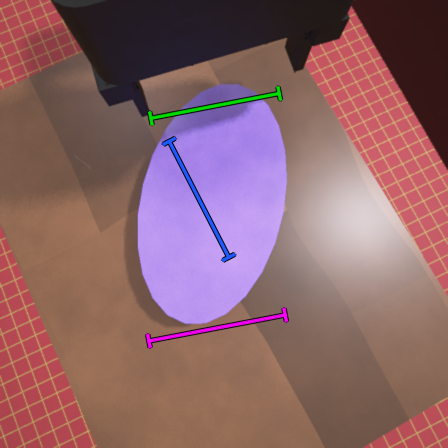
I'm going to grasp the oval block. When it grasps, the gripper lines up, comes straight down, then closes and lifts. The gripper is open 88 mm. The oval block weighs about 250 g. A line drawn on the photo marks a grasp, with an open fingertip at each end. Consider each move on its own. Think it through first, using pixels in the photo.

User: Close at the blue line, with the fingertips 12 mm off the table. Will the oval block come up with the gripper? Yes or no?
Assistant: Open fingertips: [169, 141] and [228, 257]
Way in: a finger hits the oval block at [242, 250].
Answer: No

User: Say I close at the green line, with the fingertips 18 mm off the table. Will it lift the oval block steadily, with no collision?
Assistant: Open fingertips: [150, 118] and [279, 93]
Way in: clear.
The fingers overlap it by 9 mm from their tips.
They meet a corner or a slope.
That's too steep for friction to hold.
Answer: No.
